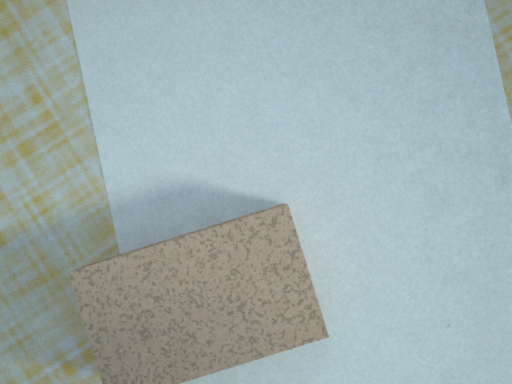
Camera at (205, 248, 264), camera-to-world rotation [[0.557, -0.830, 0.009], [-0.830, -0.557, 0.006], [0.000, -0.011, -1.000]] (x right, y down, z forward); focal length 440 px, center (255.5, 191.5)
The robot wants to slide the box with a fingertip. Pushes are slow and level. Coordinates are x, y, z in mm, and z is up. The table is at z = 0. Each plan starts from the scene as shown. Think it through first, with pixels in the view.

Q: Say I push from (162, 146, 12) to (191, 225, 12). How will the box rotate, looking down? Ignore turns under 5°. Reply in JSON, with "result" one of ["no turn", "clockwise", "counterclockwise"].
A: Center of mass: (202, 297)
Path: (363, 358) to (275, 238)
Looking along the push, its line passes 52 mm right of the center of mass.
Pushing on the right turns it counterclockwise.
Answer: {"result": "counterclockwise"}

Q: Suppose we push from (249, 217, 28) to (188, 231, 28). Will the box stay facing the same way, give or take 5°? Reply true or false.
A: Center of mass: (202, 297)
Path: (350, 161) to (264, 241)
The line of the push goes through the center of mass.
That leaves almost no lever to turn it.
Answer: true

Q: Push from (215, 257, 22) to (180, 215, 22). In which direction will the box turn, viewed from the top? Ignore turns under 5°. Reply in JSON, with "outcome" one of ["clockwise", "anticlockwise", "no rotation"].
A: Center of mass: (202, 297)
Path: (252, 172) to (281, 267)
Looking along the push, its line passes 47 mm left of the center of mass.
Pushing on the left turns it clockwise.
Answer: {"outcome": "clockwise"}

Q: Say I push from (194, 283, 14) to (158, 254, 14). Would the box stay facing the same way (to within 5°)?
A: Center of mass: (202, 297)
Path: (194, 178) to (202, 260)
Looking along the push, its line passes 1 mm left of the center of mass.
That leaves almost no lever to turn it.
Answer: Yes.
